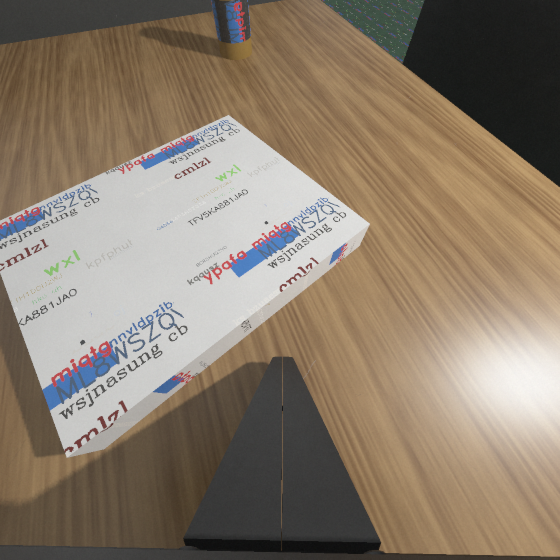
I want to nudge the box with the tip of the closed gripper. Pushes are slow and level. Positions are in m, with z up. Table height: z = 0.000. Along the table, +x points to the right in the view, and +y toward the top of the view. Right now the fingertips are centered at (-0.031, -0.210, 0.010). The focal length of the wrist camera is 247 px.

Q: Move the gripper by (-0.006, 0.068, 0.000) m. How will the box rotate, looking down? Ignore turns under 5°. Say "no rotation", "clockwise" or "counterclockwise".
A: counterclockwise

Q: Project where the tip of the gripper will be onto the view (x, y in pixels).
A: (272, 248)

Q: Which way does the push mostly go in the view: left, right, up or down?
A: up

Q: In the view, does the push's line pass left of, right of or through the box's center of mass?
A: Right of it
